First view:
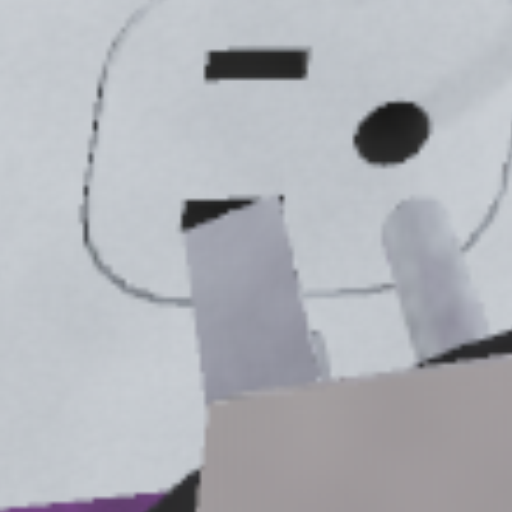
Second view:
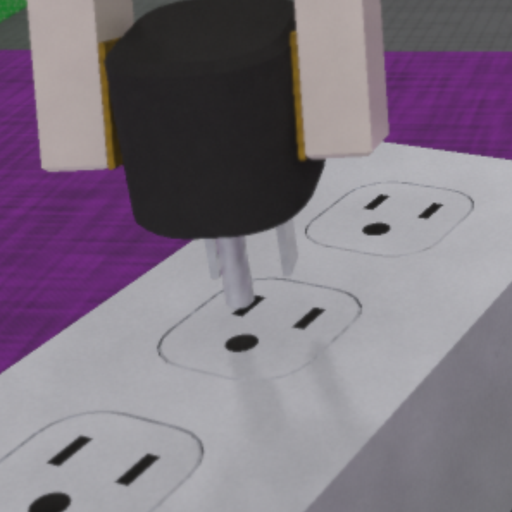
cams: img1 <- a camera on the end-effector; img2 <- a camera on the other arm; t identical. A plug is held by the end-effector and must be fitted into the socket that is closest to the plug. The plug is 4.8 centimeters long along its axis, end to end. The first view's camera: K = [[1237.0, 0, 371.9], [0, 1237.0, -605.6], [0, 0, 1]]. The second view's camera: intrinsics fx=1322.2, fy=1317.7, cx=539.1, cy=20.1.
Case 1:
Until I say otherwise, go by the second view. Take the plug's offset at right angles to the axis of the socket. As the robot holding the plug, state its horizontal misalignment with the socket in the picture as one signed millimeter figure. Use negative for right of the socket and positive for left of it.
+1.4 mm

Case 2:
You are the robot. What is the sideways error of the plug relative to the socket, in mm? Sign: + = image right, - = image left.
-1.4 mm

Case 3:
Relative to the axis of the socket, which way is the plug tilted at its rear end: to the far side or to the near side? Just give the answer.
Near side

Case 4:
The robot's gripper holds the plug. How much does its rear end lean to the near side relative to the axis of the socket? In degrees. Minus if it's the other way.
2

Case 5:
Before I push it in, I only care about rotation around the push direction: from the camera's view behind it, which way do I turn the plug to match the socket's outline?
Clockwise

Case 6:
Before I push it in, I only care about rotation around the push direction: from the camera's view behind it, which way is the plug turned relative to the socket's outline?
Counterclockwise

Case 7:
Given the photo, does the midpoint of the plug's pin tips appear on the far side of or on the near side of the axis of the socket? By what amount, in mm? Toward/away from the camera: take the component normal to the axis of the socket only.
Far side, 1.2 mm

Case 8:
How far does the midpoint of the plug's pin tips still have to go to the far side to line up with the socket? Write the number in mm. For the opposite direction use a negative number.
-1.2

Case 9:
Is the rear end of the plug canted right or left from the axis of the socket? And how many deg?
Left, 2 degrees

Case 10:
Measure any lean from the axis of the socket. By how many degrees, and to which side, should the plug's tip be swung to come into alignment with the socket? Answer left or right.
2 degrees, left
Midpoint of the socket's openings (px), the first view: [314, 136]
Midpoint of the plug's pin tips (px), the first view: [329, 254]
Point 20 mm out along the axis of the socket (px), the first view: [374, 422]
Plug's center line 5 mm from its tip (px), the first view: [347, 326]
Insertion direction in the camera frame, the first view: [-0.21, -0.25, 0.94]
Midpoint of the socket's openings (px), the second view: [261, 326]
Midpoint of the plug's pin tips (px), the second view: [248, 284]
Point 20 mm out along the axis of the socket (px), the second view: [250, 222]
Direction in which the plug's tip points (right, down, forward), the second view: [0.06, 0.94, 0.34]
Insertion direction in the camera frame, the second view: [0.04, 0.95, 0.30]
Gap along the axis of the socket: 7.8 mm
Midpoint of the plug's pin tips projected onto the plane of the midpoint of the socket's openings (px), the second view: [253, 324]
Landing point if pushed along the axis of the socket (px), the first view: [310, 157]
